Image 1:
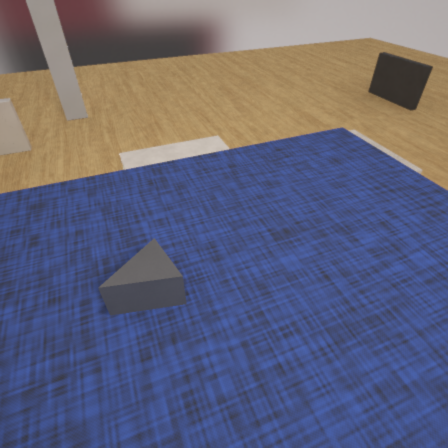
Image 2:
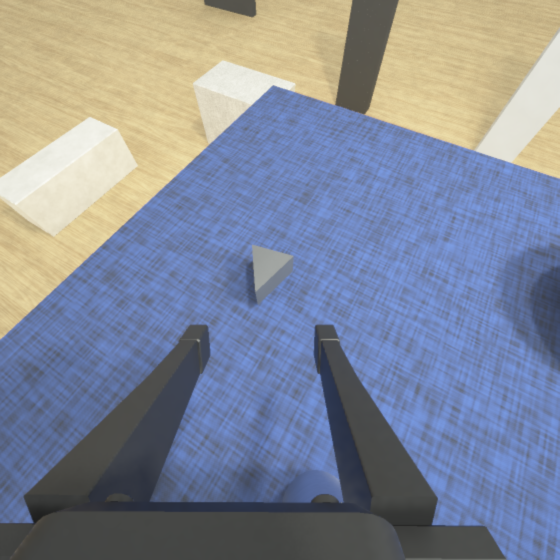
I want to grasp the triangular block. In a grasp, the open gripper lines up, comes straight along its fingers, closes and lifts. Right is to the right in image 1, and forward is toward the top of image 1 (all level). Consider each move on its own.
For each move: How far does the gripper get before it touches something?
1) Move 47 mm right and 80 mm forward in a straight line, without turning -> All the way
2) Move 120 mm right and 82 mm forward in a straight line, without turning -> All the way
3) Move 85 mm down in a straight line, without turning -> About 52 mm
